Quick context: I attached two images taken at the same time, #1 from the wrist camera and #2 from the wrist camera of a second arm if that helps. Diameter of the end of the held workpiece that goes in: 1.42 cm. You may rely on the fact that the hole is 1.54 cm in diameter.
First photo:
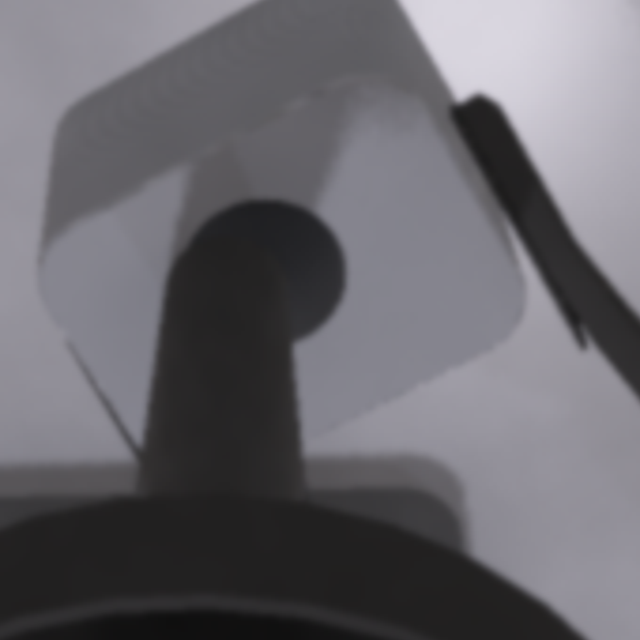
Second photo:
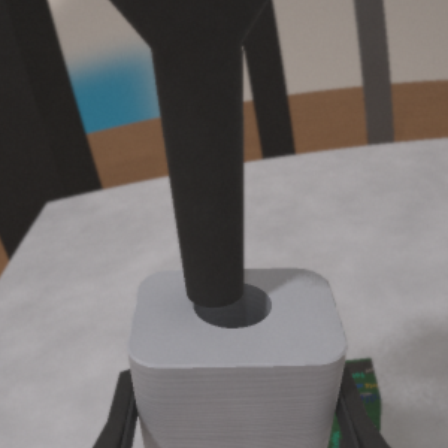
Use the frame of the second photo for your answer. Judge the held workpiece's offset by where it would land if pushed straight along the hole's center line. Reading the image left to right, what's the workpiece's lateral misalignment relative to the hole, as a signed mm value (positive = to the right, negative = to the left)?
-3 mm
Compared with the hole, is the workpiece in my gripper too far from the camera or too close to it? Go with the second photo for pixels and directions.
It's too far from the camera.
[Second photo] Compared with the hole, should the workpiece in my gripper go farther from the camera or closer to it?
It should go closer to the camera.
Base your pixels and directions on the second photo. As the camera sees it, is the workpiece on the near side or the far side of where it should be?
the far side
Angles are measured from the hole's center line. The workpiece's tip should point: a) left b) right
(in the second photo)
a
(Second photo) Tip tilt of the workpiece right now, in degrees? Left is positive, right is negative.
-3°
